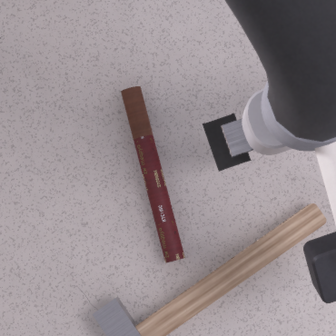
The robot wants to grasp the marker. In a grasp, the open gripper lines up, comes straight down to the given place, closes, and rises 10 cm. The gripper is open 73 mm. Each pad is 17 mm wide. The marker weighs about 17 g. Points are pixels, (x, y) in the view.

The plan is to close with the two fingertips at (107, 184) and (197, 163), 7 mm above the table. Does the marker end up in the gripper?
Yes
